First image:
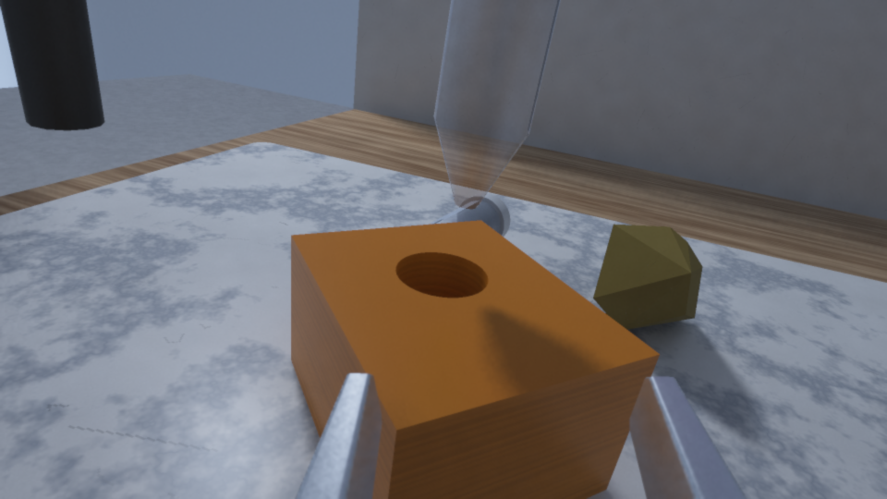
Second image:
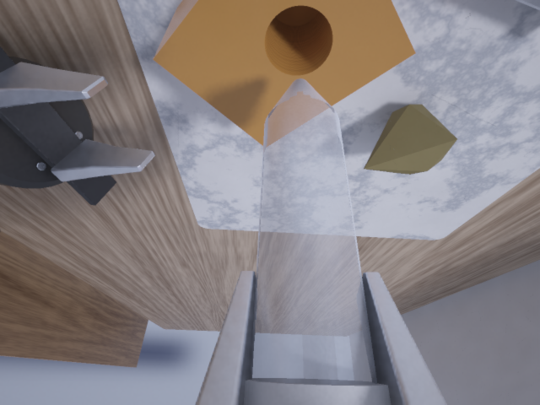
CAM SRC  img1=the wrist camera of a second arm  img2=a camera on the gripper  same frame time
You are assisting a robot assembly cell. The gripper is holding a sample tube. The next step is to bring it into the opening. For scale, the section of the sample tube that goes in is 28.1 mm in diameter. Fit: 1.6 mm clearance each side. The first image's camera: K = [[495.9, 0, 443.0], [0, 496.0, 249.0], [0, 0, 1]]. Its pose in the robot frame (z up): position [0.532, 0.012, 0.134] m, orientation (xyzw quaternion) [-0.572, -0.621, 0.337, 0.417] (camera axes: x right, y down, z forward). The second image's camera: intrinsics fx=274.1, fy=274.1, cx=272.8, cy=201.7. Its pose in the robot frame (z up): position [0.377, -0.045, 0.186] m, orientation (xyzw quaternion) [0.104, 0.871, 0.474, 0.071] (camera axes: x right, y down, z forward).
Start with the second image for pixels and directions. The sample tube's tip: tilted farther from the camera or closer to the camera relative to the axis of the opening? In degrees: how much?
2 degrees closer
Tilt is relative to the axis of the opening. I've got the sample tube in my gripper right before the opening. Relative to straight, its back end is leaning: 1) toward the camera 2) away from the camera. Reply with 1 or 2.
2
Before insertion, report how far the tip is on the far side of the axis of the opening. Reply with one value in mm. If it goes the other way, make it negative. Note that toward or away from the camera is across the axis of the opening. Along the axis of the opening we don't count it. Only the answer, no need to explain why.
4.2
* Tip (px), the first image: (466, 204)
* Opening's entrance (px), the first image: (442, 273)
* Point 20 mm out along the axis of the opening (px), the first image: (450, 218)
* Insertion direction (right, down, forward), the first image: [-0.13, 0.90, 0.43]
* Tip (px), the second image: (299, 86)
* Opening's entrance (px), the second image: (298, 44)
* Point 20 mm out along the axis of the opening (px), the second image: (299, 69)
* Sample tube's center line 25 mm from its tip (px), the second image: (301, 128)
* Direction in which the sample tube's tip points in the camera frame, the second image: [0.02, -0.86, 0.52]
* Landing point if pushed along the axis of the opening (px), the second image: (298, 53)
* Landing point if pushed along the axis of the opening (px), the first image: (454, 275)
